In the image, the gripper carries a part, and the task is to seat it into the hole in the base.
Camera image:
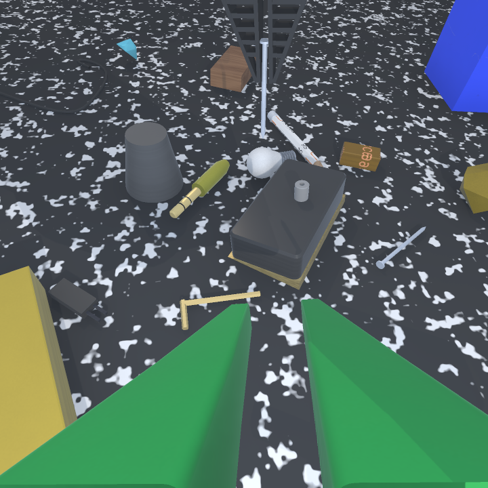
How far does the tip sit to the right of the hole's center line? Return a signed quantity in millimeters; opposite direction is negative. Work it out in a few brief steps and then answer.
Tip at [262, 138], hole at [302, 184]
Gap along the axis ≈ 25.9 mm
Pushed straight in, it lands at [263, 174]
Its miss has a component of 38.8 px left
Scale that way ≈ 1.58 px/mm
Offset = 38.8 / 1.58 = 24.6 mm
=> -24.6

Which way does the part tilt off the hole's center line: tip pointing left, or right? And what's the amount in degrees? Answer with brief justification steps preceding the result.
Tip at [262, 138]
50 mm back along its center line: [264, 48]
If it were straight, that would be at [261, 48]
The difference has a component of 3.7 px right
At about 2.02 px/mm, that's 3.7 / 2.02 = 1.8 mm
Its rear end leans asin(1.8 / 50) = 2° that way, so its tip points left
=> 2 degrees left

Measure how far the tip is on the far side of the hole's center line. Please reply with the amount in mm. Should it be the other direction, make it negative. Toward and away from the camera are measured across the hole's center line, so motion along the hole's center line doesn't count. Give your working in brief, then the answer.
Tip at [262, 138], hole at [302, 184]
Gap along the axis ≈ 25.9 mm
Pushed straight in, it lands at [263, 174]
Its miss has a component of 9.5 px to the far side
Scale that way ≈ 0.96 px/mm
Offset = 9.5 / 0.96 = 9.9 mm
=> 9.9
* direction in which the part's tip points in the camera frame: [0.02, 0.67, 0.74]
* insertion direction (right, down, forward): [0.06, 0.68, 0.73]
